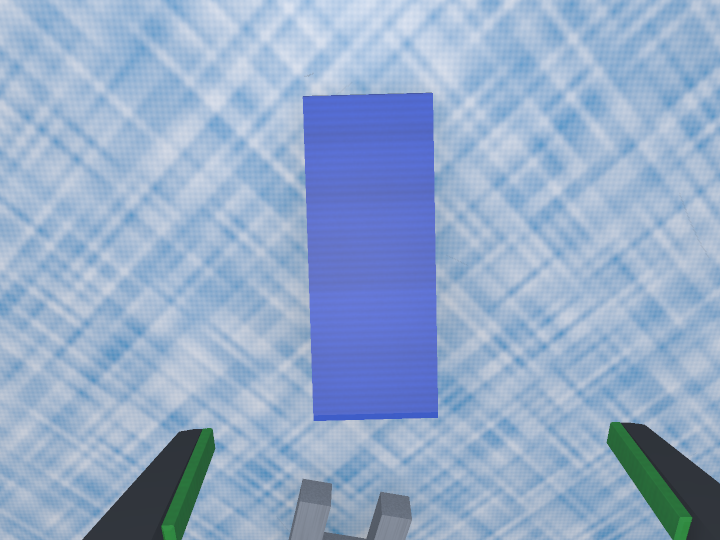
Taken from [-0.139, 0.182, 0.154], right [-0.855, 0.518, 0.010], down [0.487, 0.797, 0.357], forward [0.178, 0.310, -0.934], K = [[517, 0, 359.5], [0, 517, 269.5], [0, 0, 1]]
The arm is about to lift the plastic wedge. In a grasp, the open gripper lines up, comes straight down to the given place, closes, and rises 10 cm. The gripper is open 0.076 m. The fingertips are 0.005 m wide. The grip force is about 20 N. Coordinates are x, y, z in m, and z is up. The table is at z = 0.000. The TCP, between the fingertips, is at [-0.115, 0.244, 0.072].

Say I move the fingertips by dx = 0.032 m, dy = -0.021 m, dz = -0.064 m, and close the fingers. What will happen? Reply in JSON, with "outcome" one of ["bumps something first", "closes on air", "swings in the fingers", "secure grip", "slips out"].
{"outcome": "bumps something first"}

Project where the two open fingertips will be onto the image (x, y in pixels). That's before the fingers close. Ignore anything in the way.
[144, 296] and [391, 293]

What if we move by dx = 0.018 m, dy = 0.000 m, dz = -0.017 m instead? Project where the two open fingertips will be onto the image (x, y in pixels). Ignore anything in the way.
[169, 422] and [498, 417]
